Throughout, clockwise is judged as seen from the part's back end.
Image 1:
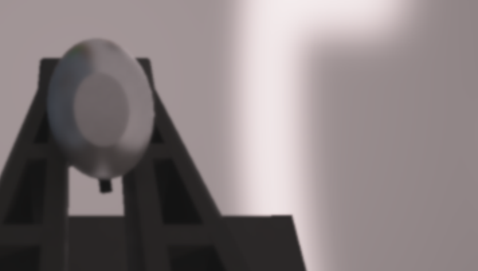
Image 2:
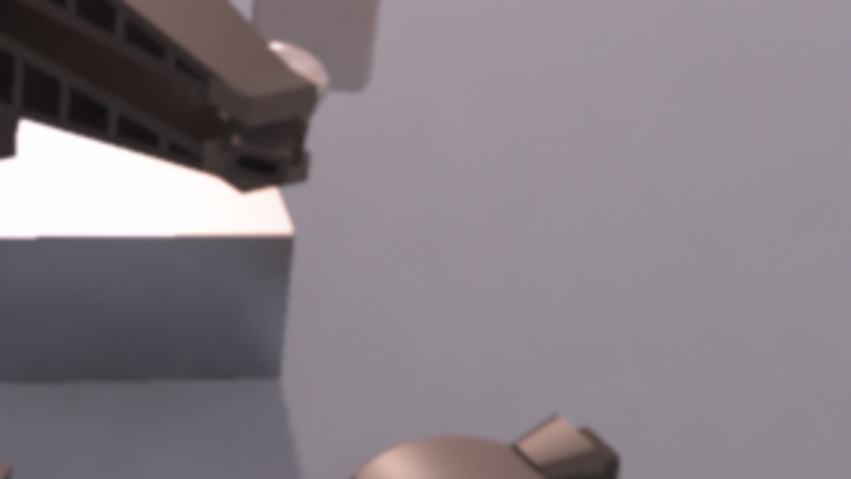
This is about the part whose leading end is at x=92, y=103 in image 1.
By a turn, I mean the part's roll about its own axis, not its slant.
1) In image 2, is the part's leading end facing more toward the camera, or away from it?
Toward

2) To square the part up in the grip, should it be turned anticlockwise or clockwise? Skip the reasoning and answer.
Clockwise

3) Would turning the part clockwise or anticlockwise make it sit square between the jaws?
Clockwise
